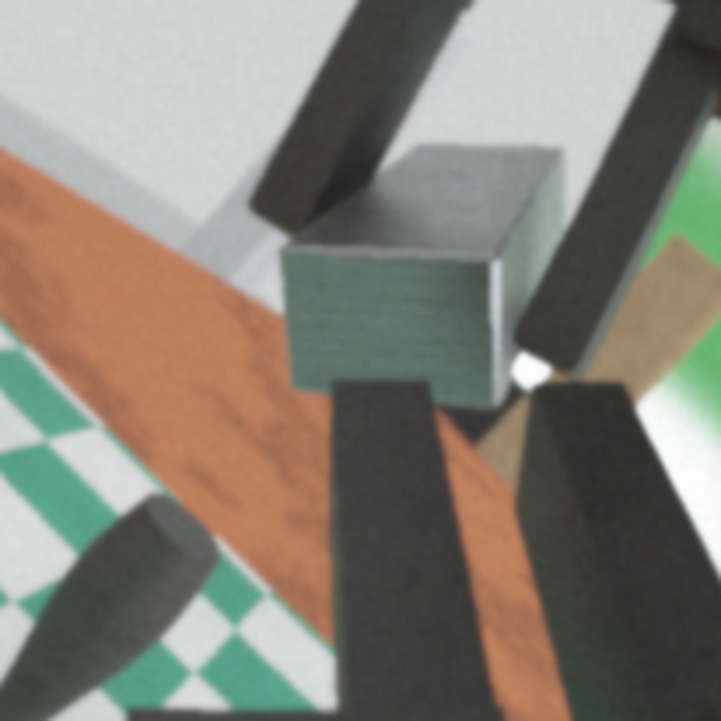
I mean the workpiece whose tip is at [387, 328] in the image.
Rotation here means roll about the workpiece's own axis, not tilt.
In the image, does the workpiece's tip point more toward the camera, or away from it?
toward
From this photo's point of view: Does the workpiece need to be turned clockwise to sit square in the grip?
yes
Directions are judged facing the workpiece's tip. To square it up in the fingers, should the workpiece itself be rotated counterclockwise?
no
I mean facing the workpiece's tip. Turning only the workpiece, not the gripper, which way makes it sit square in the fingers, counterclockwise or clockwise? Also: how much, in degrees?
clockwise, 21°
